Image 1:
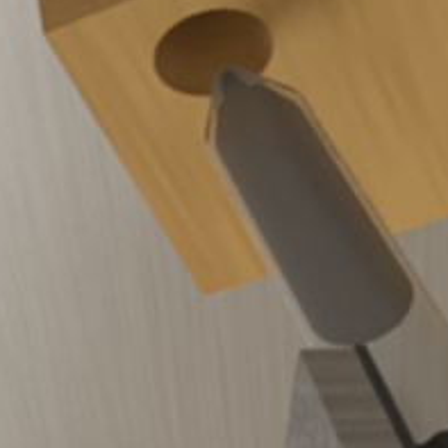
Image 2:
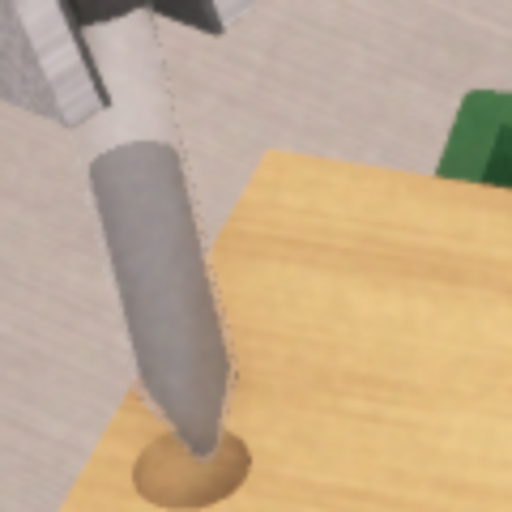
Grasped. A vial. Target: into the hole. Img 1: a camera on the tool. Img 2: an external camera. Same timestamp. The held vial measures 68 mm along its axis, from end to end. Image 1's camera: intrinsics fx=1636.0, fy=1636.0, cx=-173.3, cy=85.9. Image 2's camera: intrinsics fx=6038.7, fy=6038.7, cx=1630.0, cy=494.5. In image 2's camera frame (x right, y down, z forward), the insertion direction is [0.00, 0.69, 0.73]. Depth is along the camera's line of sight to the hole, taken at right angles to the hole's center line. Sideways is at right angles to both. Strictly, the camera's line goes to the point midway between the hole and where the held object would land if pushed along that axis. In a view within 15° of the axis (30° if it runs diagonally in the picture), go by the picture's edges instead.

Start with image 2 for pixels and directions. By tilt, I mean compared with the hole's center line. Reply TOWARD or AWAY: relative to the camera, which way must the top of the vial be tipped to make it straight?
TOWARD

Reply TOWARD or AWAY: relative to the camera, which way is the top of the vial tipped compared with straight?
AWAY

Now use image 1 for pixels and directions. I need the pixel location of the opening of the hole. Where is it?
[213, 53]

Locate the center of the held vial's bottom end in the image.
[226, 75]

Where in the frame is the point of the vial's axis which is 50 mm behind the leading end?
[419, 406]

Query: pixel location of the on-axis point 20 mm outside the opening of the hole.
[250, 191]

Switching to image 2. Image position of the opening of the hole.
[191, 467]

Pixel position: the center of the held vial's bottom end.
[206, 455]

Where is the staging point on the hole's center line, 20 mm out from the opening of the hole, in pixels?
[159, 338]

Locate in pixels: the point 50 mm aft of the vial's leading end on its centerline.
[109, 63]

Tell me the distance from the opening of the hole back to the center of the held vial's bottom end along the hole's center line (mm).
2 mm

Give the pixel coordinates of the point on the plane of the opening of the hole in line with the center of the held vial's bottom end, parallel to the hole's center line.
[209, 467]

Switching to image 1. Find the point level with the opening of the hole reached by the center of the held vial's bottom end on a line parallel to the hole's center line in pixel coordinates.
[223, 62]

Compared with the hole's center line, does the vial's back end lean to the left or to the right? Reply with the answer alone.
Right

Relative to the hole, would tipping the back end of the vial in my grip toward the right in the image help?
No
